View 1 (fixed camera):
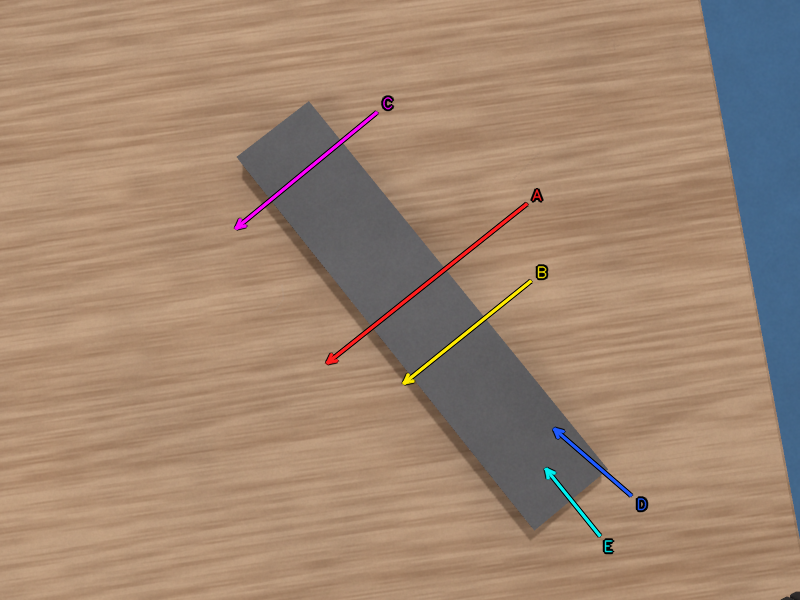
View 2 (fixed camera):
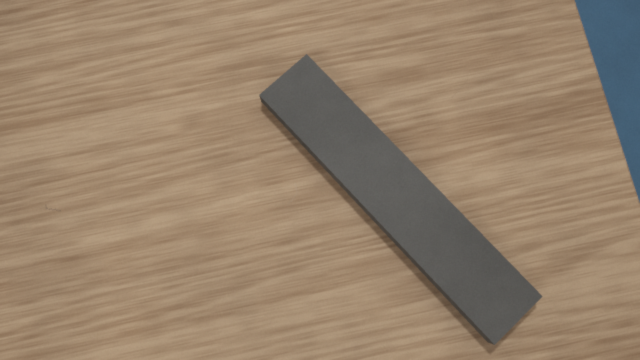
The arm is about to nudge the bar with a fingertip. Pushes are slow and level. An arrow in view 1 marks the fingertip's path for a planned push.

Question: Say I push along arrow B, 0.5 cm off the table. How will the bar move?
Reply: It slides, and turns clockwise by about 25° (seen from above).
